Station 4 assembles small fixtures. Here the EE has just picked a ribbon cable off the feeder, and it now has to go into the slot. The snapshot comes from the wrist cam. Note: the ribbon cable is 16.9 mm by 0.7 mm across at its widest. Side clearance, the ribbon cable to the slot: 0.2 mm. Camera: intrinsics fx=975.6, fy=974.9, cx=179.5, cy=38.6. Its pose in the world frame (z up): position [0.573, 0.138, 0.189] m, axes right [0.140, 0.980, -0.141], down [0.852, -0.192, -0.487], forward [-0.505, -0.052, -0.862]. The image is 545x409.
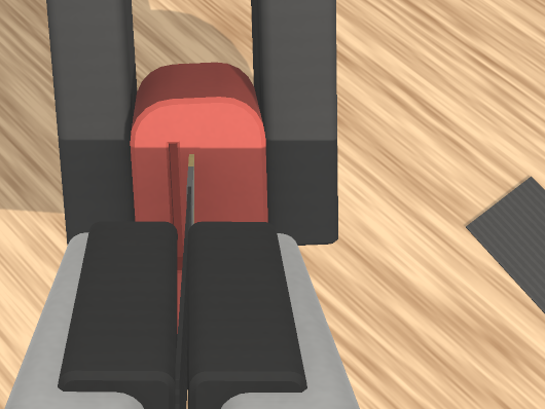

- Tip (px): (191, 216)
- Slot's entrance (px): (176, 208)
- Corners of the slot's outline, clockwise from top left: (168, 144), (177, 143), (184, 271), (175, 271)
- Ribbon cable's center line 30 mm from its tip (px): (183, 351)
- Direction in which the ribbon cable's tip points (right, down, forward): [0.04, -0.26, 0.97]
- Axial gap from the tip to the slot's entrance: 0.2 mm
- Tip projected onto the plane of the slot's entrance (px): (191, 216)
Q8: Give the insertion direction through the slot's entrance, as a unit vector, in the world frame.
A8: [-0.70, 0.00, -0.71]
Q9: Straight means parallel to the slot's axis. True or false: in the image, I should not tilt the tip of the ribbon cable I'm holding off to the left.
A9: False
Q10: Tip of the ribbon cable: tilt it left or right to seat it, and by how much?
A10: Left by 2.0°
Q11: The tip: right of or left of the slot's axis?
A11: Right
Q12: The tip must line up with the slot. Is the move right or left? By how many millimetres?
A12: Left, 1.9 mm
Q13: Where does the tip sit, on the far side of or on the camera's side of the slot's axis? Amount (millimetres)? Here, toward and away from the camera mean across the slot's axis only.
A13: Far side, 1.0 mm
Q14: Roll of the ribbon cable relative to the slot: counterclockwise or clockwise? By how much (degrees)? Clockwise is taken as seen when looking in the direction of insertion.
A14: Clockwise, 3.0°
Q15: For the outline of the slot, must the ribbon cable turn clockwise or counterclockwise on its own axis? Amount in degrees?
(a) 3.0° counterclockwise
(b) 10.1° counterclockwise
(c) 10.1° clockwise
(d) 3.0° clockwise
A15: a
